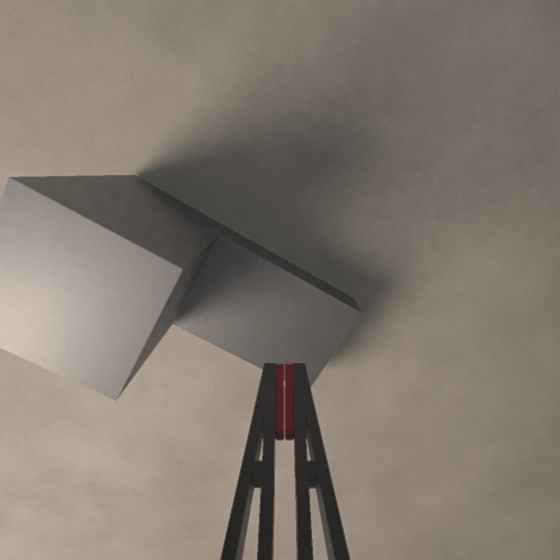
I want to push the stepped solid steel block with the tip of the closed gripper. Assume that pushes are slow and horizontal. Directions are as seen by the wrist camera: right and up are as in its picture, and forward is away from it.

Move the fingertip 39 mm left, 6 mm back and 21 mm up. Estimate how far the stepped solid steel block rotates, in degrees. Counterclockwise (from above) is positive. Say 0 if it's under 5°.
0

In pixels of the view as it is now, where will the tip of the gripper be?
(142, 298)

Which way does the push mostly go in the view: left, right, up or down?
left

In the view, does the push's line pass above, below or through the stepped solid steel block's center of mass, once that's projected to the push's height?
Through it

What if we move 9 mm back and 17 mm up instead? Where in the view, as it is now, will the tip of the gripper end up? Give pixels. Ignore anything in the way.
(285, 313)

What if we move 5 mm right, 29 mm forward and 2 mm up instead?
(297, 344)

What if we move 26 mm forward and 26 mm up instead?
(283, 278)

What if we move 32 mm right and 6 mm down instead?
(394, 387)
